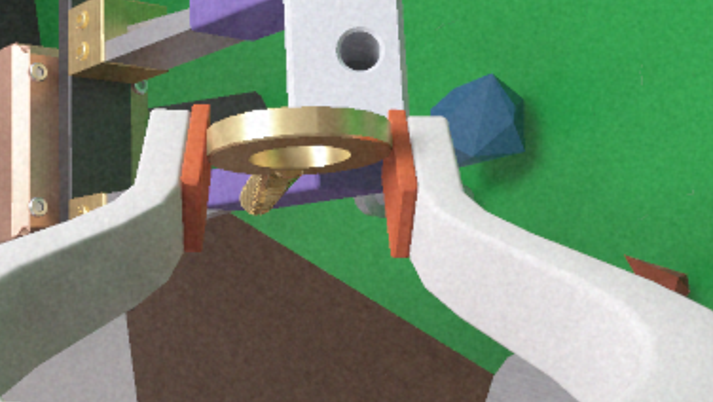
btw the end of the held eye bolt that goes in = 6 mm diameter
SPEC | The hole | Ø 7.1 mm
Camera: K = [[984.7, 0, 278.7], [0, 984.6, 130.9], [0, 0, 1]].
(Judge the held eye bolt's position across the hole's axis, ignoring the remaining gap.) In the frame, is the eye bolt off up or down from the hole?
down
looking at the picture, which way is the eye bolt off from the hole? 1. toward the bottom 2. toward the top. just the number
1
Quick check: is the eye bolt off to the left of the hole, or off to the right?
It's off to the left.
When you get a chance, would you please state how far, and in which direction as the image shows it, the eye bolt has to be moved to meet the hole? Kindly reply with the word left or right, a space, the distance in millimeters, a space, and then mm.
right 17.8 mm
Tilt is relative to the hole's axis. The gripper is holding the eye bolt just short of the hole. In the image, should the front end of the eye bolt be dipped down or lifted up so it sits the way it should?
up
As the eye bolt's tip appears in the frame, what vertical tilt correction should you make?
Tip tilted up
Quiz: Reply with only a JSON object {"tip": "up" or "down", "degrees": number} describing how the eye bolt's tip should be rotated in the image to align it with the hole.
{"tip": "up", "degrees": 5}
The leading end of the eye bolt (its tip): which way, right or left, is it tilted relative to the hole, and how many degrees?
Left, 12°
